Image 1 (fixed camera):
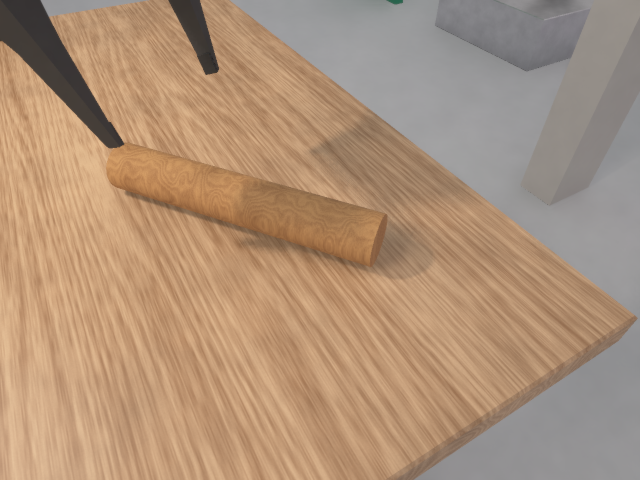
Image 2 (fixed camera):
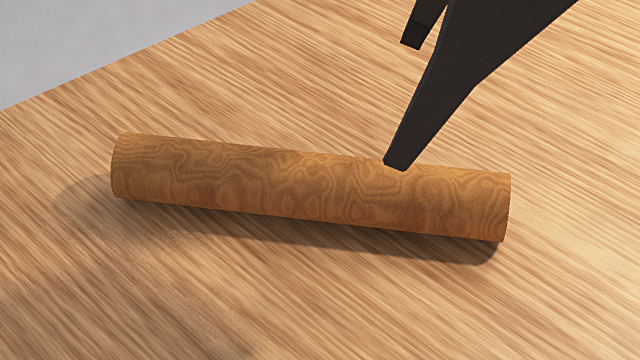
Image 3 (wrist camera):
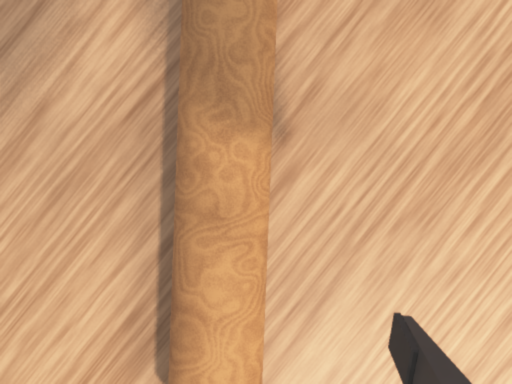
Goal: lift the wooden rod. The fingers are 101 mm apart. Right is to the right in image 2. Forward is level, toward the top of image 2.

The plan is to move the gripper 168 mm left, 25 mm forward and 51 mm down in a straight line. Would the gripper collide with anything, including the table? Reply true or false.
false
